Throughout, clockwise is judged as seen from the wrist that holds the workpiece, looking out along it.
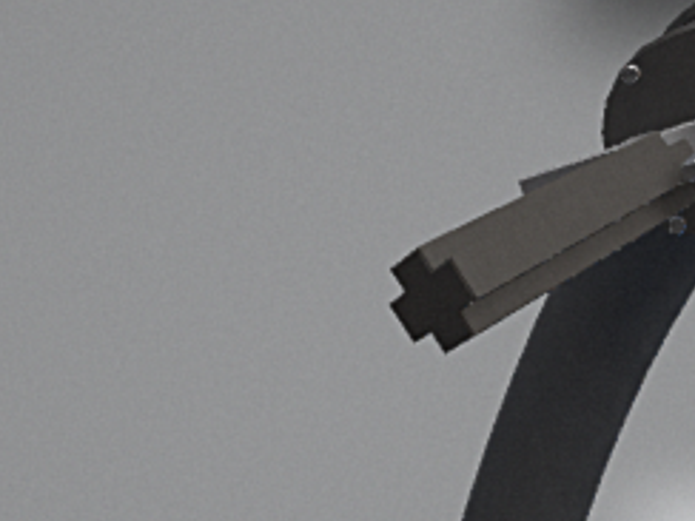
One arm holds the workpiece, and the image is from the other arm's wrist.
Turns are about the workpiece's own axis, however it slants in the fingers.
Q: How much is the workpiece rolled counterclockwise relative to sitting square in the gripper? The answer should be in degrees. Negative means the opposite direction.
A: -17
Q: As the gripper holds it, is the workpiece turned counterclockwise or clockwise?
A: Clockwise
